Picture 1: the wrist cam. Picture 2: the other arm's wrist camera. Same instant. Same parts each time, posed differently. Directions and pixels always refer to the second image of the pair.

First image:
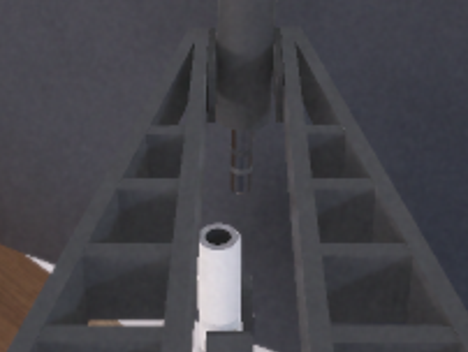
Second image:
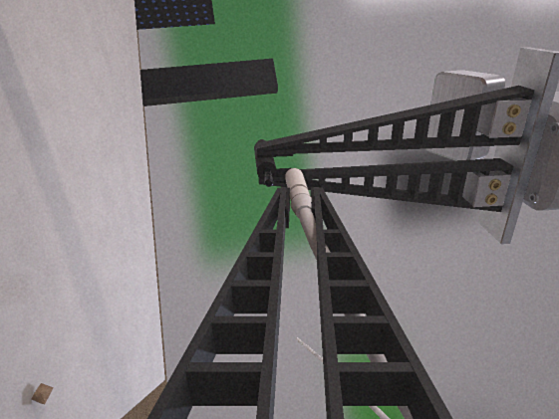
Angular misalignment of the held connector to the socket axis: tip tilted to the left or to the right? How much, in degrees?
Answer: Right, 1°
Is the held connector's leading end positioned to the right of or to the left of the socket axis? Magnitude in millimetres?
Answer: Left, 10.3 mm
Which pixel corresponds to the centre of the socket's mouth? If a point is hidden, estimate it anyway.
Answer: (293, 176)

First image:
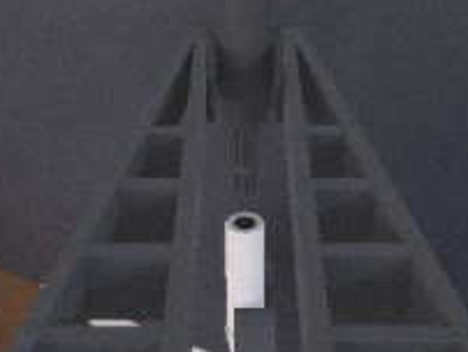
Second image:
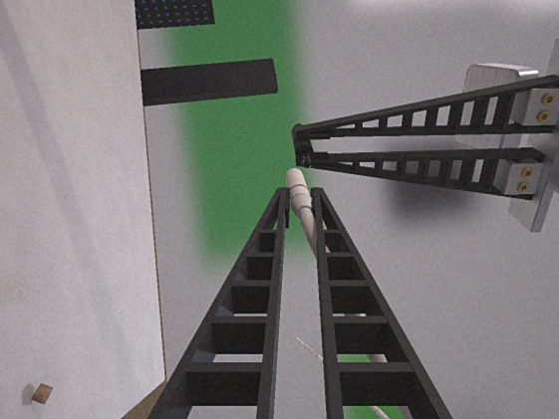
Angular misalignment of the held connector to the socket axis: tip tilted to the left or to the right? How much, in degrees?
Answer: Left, 3°
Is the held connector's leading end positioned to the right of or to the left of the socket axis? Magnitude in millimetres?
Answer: Right, 6.7 mm
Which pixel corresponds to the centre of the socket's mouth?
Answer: (293, 176)

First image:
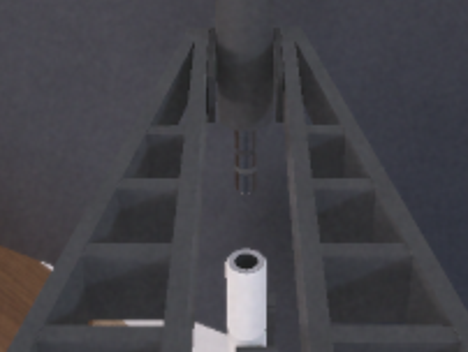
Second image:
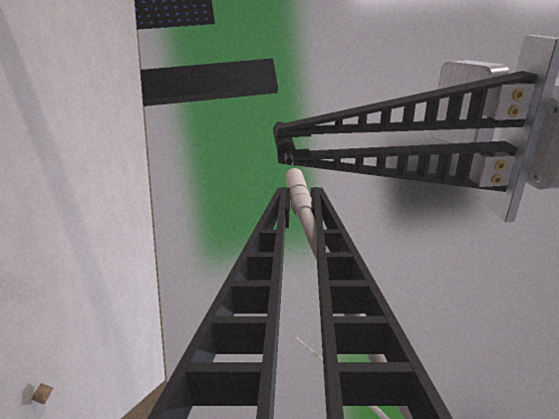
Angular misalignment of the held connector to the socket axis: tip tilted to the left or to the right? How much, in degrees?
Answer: 0°
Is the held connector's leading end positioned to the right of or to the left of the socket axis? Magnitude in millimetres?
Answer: 0.0 mm
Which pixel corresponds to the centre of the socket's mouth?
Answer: (293, 176)

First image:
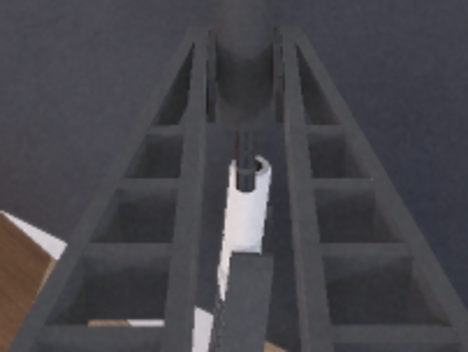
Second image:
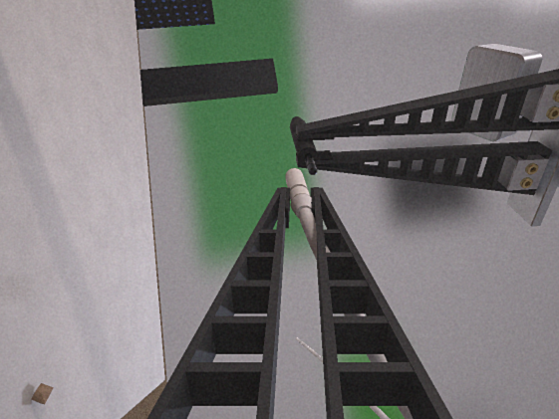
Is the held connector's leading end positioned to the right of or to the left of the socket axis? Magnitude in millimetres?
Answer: Right, 7.8 mm
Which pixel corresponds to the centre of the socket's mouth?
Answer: (293, 176)
